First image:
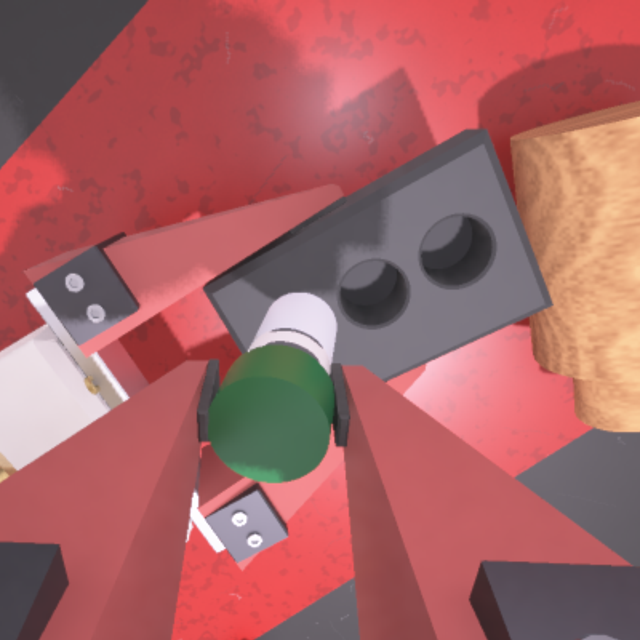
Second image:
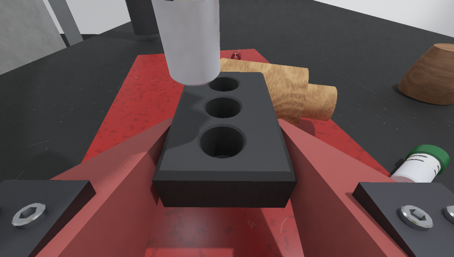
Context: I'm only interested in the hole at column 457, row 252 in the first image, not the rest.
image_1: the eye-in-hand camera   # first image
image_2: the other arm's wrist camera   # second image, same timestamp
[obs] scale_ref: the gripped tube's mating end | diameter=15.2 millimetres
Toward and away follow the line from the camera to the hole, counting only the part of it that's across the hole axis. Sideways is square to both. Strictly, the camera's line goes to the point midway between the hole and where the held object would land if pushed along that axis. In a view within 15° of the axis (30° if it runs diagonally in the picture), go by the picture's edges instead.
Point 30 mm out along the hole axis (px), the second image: (223, 19)
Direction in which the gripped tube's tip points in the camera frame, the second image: [-0.01, 0.66, 0.75]
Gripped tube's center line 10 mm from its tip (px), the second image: (191, 39)
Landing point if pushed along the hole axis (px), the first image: (302, 295)
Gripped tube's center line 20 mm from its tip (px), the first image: (287, 366)
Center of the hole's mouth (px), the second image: (223, 82)
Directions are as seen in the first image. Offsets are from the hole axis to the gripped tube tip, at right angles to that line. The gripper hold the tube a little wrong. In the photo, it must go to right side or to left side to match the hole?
Right side
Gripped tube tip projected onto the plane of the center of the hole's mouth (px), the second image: (201, 128)
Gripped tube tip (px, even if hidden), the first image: (300, 325)
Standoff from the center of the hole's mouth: 23.0 mm
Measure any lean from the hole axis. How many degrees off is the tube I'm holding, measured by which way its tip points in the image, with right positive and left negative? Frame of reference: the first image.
6°
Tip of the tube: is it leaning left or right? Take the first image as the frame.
Right.
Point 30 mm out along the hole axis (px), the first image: (495, 285)
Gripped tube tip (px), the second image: (195, 72)
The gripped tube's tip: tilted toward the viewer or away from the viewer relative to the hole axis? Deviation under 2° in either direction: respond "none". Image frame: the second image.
Away
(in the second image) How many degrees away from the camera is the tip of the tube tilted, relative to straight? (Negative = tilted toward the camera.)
6°
